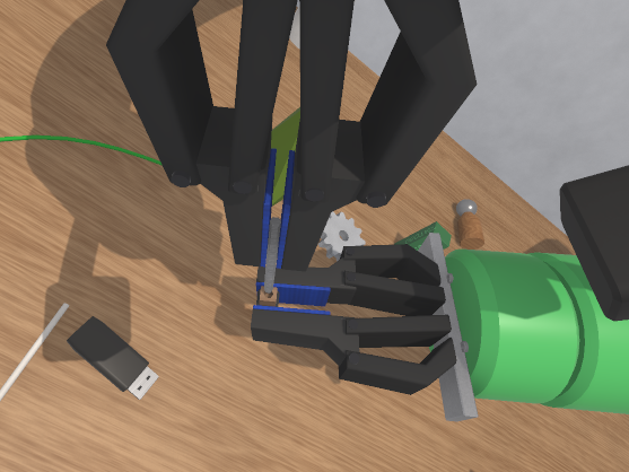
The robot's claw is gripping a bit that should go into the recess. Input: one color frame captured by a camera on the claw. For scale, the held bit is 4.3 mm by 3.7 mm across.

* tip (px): (268, 289)
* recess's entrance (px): (268, 293)
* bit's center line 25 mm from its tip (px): (270, 265)
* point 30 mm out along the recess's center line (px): (271, 265)
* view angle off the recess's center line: 23 degrees
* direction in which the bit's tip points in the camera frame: [-0.06, 0.56, 0.83]
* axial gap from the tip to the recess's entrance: 2.6 mm
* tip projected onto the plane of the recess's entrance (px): (268, 291)

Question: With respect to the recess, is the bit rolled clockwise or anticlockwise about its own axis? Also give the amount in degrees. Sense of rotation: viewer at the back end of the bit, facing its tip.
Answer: Unclear from this view: somewhere between 16 degrees clockwise and 16 degrees anticlockwise. I'd look again from closer, or from another side.

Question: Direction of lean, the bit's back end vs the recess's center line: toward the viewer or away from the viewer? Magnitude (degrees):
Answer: 0 degrees
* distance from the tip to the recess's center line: 1.1 mm
